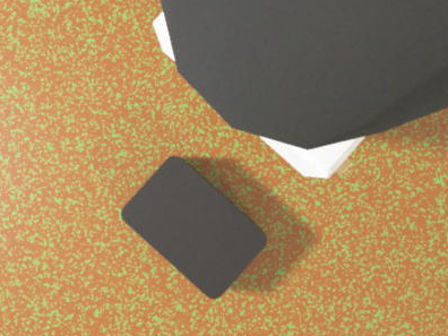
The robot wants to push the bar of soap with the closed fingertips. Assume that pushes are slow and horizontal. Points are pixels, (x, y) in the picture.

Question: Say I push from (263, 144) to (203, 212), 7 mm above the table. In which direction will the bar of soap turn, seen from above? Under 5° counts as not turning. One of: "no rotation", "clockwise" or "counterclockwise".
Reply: no rotation
